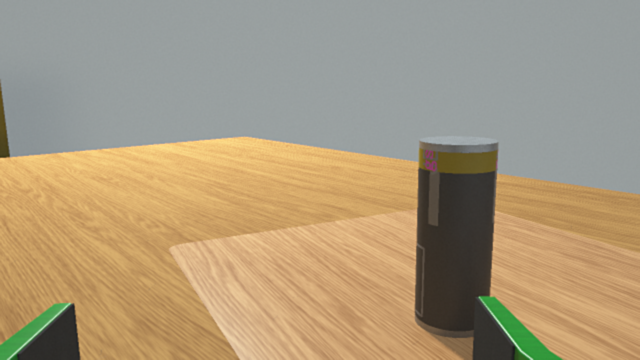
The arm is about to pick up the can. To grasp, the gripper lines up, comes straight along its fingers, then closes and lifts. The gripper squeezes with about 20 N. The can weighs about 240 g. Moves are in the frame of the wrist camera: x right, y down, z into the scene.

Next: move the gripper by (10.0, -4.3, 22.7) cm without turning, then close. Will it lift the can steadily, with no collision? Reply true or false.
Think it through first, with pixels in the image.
Open fingertips: (375, 176) and (518, 174)
Their height above the table: 11.0 cm
Way in: clear.
The fingers overlap it by 2.5 cm from their tips.
Width at the pads: 5.3 cm
Once gripped, the pads press on it about 5° from head-on.
Weight: about 240 g
Center of mass: (454, 233)
The pads can hold that.
Answer: true
